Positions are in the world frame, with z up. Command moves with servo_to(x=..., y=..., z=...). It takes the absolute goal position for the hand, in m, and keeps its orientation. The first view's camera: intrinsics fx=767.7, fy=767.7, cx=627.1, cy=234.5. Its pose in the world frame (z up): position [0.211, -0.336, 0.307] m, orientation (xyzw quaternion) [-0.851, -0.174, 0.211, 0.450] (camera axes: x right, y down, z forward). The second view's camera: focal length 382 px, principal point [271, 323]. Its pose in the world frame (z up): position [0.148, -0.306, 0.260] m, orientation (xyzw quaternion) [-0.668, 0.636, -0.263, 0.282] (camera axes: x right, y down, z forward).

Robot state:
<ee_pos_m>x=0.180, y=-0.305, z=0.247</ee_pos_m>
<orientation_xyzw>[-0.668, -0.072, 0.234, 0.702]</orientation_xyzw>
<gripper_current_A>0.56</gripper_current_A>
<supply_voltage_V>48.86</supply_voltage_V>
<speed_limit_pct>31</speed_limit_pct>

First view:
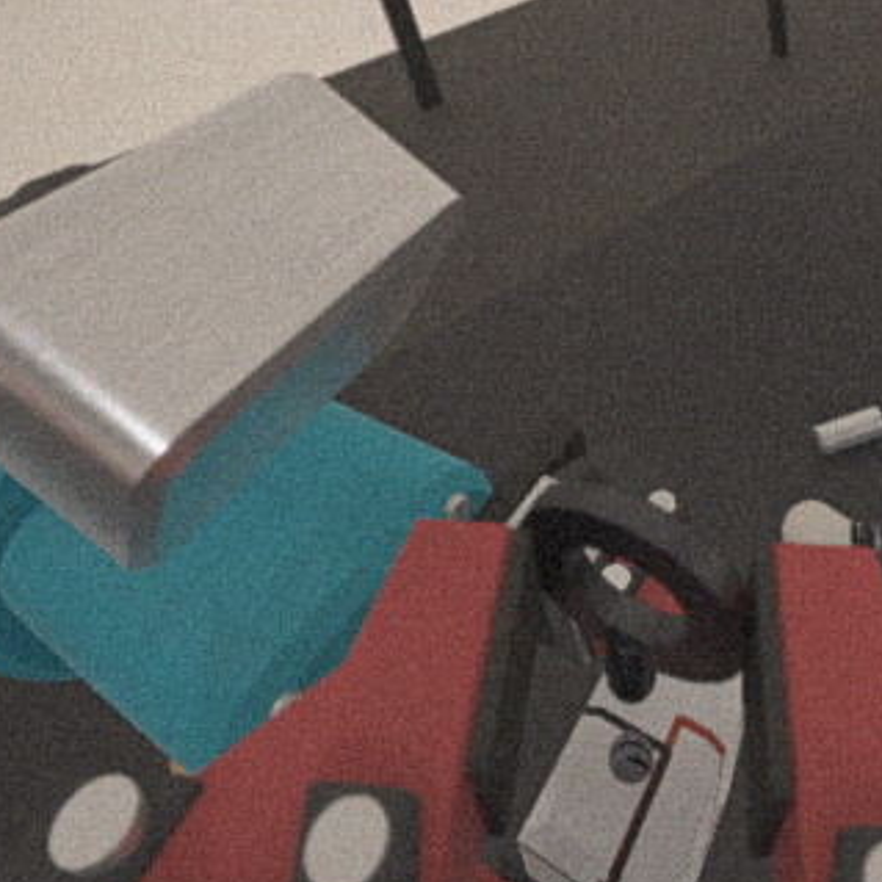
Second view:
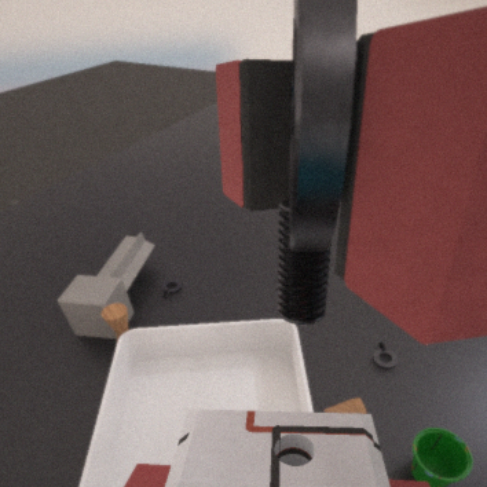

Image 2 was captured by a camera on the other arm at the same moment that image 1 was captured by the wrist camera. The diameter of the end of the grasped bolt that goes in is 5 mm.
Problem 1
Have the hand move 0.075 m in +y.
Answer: servo_to(x=0.180, y=-0.230, z=0.247)

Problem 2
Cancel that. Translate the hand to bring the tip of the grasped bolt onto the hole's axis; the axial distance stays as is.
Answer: servo_to(x=0.180, y=-0.305, z=0.247)
